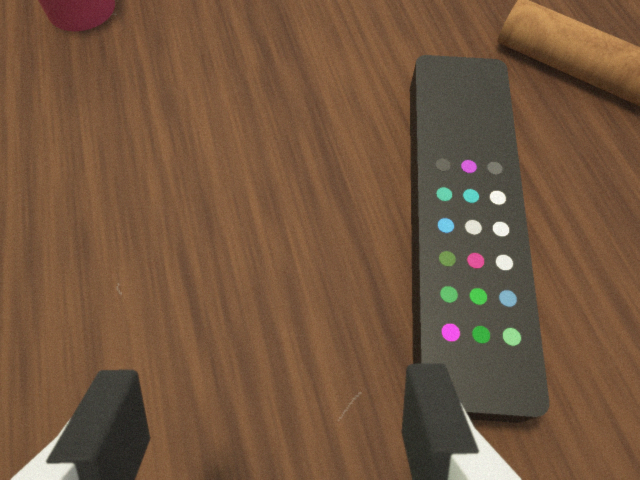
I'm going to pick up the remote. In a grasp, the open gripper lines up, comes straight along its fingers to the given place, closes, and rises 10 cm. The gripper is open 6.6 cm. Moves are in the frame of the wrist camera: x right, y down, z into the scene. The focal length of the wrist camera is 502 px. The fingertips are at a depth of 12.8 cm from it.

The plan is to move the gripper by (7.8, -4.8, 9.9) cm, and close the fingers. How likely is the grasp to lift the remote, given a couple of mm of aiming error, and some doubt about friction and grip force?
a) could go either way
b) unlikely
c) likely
c

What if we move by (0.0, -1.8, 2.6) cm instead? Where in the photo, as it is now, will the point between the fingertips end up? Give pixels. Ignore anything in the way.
(282, 318)

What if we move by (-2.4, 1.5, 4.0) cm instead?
(213, 407)

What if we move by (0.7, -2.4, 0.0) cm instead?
(302, 307)
